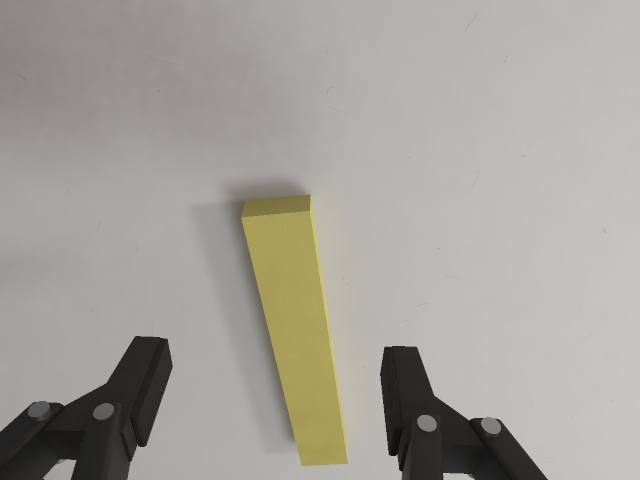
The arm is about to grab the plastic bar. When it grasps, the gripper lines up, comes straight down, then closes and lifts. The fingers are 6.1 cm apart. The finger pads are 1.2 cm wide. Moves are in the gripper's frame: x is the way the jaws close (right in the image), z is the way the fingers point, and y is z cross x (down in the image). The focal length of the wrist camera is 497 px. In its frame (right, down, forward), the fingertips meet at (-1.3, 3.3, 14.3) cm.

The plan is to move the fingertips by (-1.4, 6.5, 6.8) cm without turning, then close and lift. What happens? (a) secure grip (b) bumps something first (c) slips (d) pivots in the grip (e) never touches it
b

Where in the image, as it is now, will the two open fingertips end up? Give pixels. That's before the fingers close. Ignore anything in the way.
(196, 338) and (324, 343)

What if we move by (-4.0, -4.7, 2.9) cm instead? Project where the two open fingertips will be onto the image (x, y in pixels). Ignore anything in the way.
(34, 152) and (250, 160)

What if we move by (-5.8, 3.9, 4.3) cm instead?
(67, 334) and (219, 340)

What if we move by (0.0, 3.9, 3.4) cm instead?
(207, 355) and (363, 361)
